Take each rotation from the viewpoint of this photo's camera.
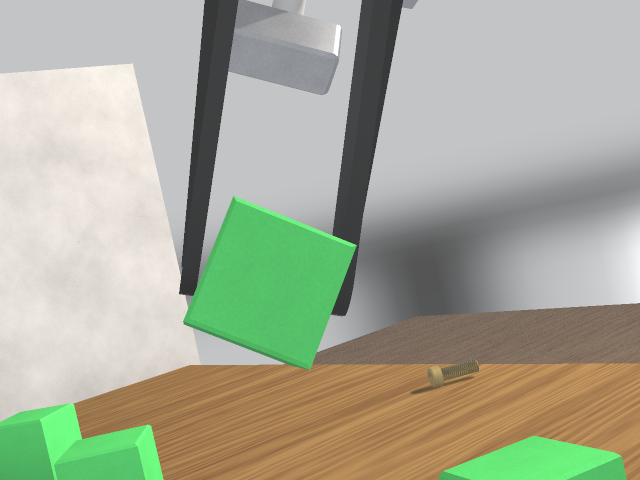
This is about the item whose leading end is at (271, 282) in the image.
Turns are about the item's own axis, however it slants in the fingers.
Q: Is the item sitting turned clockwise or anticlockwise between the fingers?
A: Clockwise

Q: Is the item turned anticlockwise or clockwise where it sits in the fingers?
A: Clockwise

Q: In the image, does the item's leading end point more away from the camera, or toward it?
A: Toward
